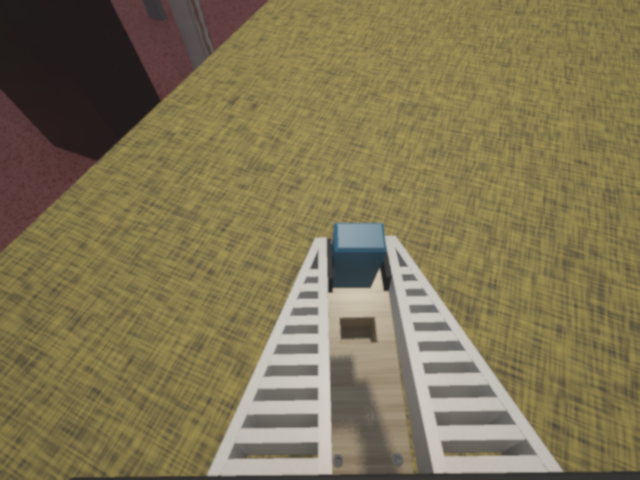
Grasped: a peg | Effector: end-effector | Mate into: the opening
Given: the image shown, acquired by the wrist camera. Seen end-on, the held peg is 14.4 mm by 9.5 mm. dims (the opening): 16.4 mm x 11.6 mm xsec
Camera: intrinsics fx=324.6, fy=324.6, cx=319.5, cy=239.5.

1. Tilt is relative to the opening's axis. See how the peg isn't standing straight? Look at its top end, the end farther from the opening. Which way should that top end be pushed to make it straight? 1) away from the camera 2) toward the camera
1
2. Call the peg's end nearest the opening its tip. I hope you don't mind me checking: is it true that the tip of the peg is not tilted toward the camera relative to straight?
Yes
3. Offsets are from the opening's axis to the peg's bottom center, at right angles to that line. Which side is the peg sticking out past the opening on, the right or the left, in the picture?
left
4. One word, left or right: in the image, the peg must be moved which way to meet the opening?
right
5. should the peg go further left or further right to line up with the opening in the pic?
further right
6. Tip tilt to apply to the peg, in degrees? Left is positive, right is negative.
-4°
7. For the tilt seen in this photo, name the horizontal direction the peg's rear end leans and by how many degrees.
Right, 4°
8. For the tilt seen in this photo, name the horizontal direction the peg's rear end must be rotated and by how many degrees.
Left, 4°
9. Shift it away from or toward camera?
Toward
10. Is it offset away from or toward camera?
Away
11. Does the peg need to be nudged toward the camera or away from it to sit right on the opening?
Toward it
